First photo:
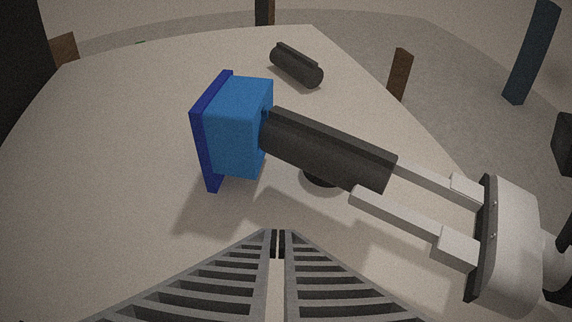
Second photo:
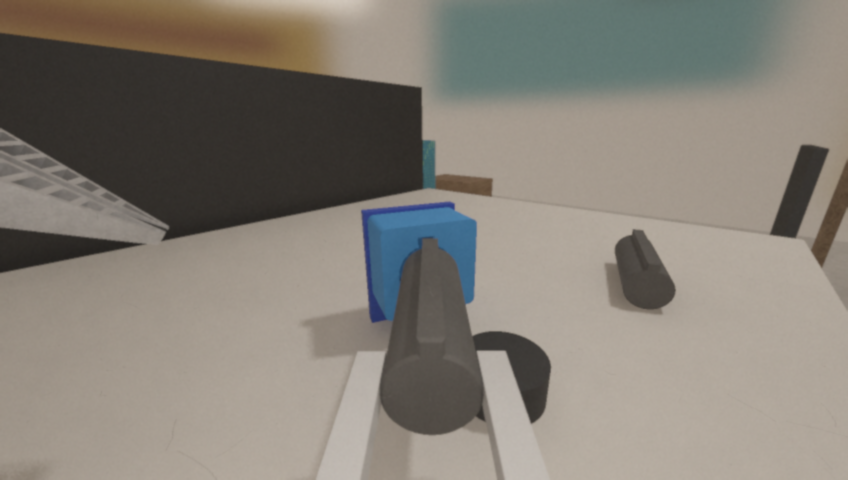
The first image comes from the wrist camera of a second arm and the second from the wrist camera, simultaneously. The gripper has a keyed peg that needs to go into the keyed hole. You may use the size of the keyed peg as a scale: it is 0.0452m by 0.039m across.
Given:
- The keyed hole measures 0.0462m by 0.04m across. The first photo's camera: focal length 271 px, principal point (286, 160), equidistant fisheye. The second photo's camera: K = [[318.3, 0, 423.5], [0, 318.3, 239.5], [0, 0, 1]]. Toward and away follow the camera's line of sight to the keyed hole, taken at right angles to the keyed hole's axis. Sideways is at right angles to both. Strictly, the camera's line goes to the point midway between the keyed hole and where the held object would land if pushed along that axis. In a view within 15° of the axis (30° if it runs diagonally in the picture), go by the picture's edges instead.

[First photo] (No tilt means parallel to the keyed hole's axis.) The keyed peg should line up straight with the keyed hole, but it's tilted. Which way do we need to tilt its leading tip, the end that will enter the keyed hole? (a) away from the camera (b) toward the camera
b

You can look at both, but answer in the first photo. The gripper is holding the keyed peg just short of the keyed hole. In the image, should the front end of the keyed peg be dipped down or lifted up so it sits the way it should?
down

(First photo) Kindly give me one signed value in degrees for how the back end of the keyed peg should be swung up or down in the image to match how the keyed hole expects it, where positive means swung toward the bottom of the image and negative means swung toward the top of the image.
-14°

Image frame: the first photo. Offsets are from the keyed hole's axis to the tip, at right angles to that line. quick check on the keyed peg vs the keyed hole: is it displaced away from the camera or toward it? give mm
toward the camera, 1.5 mm

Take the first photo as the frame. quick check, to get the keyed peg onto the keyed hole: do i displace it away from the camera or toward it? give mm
away from the camera, 1.5 mm

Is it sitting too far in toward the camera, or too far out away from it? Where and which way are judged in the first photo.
Too far in toward the camera

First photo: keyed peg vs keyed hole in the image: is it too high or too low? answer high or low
high
